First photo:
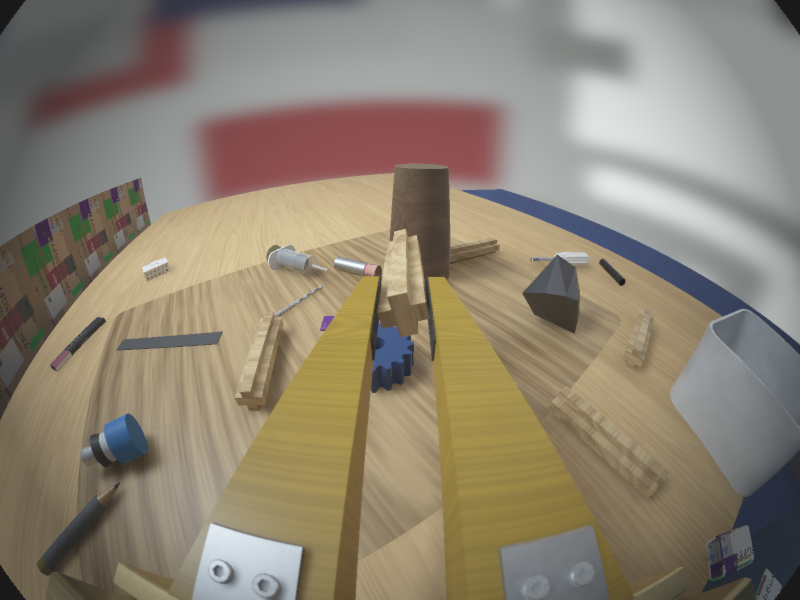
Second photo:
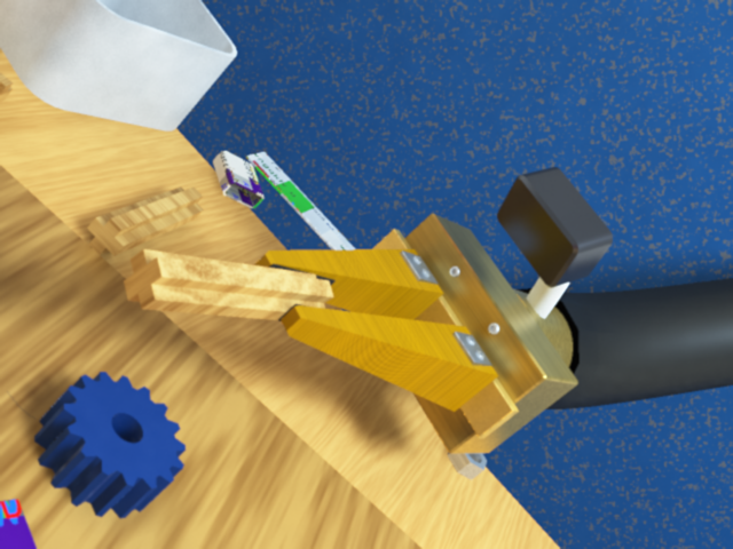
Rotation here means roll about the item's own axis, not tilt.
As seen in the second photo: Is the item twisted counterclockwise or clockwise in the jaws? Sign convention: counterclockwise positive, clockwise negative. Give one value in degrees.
-15

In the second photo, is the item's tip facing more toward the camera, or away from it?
Toward
